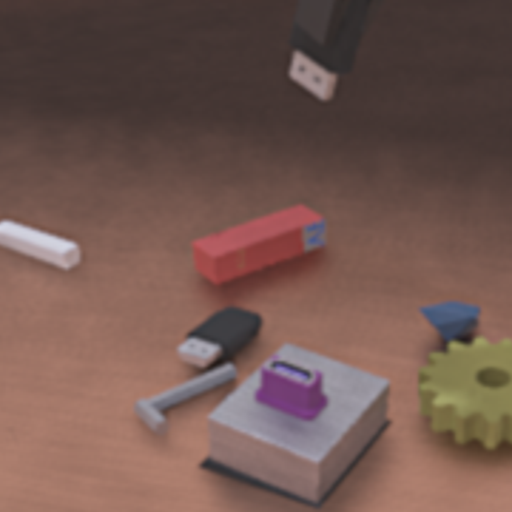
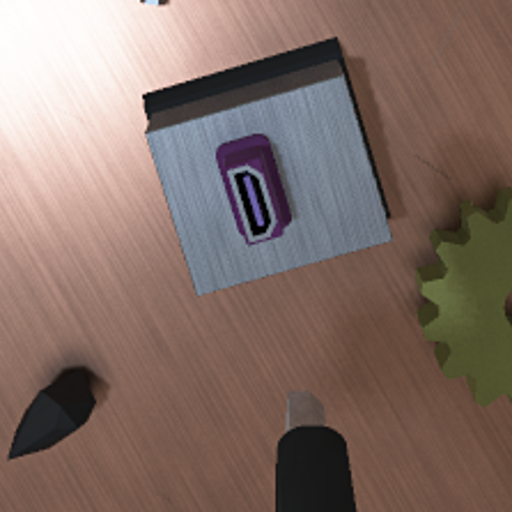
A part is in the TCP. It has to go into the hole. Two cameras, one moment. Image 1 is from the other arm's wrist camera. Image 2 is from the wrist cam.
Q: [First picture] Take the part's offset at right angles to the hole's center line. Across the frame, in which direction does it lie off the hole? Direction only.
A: right
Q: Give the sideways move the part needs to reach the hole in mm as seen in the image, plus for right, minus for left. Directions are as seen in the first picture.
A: -2.5 mm
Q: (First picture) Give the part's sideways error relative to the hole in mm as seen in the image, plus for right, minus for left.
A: +2.5 mm
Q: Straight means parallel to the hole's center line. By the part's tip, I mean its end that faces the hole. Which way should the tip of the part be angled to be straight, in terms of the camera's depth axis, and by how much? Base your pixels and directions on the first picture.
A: Toward the camera, 8°
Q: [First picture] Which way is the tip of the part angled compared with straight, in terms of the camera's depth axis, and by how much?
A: Away from the camera, 8°
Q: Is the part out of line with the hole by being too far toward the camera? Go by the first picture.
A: No
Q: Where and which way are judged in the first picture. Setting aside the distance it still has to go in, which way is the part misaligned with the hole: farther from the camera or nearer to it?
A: Farther
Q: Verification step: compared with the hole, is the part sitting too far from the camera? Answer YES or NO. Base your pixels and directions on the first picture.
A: YES
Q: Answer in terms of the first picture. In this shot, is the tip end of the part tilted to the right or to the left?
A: It's tilted to the left.
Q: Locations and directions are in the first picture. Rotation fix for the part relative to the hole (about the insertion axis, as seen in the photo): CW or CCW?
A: CCW
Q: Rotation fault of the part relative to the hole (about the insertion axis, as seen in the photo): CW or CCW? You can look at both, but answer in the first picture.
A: CW
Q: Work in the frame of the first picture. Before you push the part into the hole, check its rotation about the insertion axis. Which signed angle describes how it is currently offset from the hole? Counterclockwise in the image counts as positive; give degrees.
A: -17°
